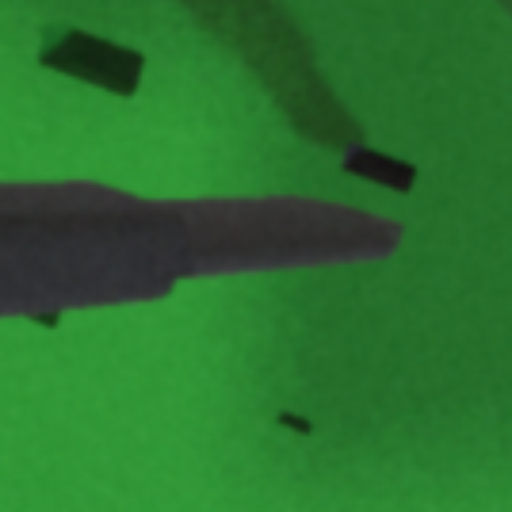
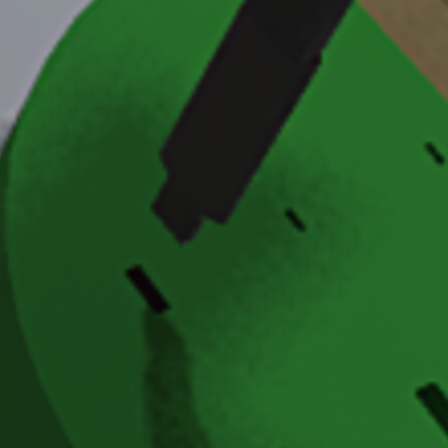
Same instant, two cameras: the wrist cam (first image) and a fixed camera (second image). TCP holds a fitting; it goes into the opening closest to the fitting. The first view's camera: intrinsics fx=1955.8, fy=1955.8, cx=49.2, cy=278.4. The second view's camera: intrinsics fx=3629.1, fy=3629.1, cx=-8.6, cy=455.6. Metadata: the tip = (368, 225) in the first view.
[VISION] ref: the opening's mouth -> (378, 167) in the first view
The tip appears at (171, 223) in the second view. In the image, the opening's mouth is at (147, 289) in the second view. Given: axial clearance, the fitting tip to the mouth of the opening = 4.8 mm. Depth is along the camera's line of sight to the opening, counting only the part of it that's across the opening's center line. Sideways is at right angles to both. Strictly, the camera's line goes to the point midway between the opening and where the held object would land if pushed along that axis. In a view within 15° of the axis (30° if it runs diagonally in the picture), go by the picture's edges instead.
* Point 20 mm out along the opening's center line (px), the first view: (219, 169)
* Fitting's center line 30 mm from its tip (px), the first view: (93, 241)
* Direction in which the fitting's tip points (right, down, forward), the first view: [0.55, -0.05, 0.83]
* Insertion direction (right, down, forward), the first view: [0.55, -0.05, 0.83]
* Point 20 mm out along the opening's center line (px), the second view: (227, 153)
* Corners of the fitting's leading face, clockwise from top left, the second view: (148, 207), (161, 200), (194, 240), (181, 247)
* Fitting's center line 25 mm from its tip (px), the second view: (274, 45)
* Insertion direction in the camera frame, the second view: [-0.28, 0.50, 0.82]
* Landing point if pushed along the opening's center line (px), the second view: (153, 255)
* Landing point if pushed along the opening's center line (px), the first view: (402, 222)
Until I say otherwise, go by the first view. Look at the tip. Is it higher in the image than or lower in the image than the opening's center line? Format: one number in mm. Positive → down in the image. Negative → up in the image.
+3
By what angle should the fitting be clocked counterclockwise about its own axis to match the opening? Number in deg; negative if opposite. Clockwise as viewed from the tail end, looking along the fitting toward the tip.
-2.9
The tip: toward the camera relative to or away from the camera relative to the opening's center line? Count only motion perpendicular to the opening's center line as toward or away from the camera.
Toward
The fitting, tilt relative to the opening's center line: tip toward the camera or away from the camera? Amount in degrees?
Away, 0.1°
